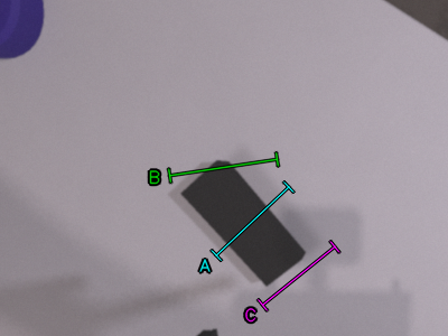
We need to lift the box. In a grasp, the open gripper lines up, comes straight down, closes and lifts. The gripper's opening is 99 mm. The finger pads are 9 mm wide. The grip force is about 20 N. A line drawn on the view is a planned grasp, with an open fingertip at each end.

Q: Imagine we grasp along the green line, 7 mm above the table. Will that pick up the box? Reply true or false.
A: false
